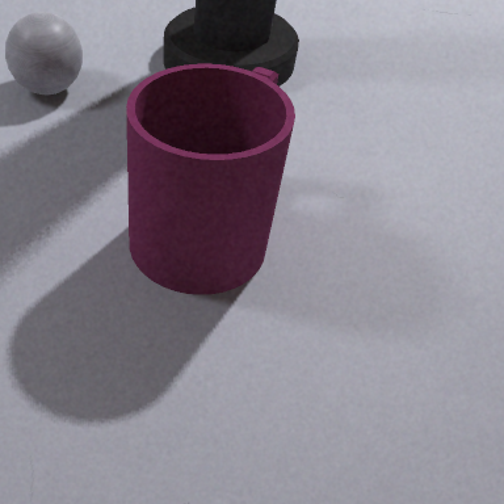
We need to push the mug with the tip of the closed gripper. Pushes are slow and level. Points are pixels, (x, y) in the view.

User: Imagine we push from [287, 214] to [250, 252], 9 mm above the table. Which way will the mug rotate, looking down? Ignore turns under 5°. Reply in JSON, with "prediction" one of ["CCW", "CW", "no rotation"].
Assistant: {"prediction": "CW"}
